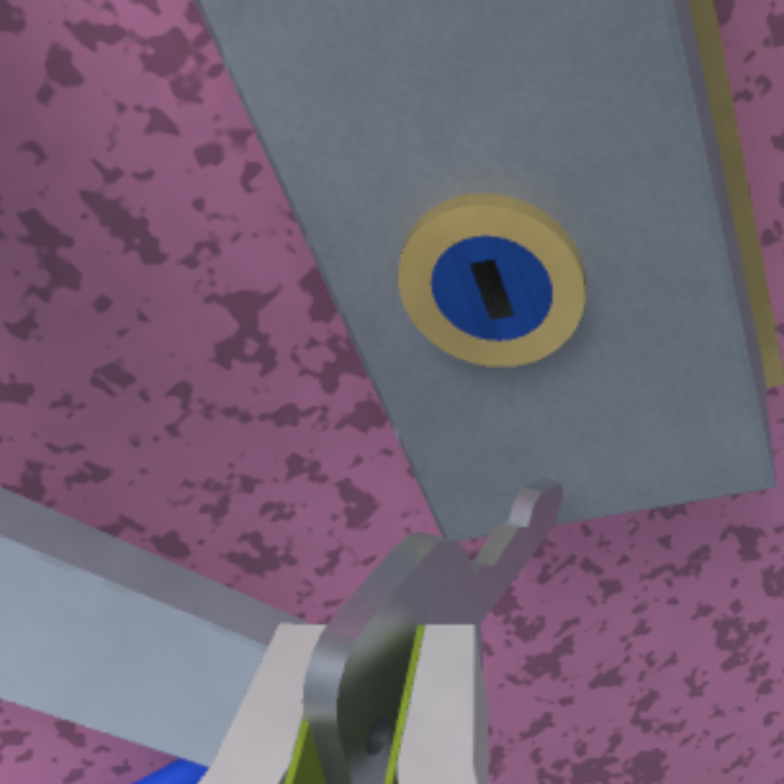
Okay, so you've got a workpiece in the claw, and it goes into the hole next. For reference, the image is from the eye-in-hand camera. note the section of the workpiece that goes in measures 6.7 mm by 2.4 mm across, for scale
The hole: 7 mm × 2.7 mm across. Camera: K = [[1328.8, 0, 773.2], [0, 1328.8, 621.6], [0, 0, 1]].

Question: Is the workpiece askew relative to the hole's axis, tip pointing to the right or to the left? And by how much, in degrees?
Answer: right, 23°
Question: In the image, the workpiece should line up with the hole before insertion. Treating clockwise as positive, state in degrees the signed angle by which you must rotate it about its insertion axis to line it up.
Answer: -11°
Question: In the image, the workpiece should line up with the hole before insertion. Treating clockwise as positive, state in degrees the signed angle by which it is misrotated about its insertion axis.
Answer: +11°
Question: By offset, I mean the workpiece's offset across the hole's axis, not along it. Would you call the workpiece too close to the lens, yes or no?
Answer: No
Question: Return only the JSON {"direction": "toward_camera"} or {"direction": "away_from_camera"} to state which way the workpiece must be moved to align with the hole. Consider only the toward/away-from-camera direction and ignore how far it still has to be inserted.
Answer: {"direction": "toward_camera"}
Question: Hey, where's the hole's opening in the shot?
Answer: x=492, y=289
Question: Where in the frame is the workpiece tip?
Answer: x=553, y=487
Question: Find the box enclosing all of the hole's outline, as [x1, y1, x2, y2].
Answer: [469, 258, 515, 320]
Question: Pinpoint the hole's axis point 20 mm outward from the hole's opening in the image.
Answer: x=475, y=402
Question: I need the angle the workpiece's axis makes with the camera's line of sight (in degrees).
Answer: 44°
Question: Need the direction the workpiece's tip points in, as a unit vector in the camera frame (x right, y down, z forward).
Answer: [0.31, -0.62, 0.72]
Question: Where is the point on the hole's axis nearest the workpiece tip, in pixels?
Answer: x=489, y=308
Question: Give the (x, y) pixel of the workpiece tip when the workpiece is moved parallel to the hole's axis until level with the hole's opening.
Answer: x=554, y=468
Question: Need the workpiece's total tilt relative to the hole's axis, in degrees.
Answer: 23°
